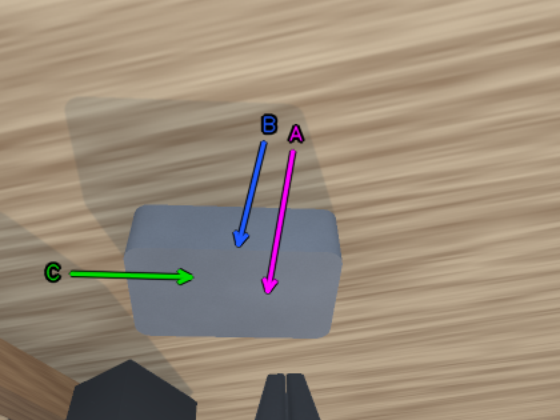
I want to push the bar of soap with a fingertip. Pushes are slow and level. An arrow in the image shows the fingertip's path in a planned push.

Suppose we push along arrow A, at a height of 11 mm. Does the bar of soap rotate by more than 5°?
Yes
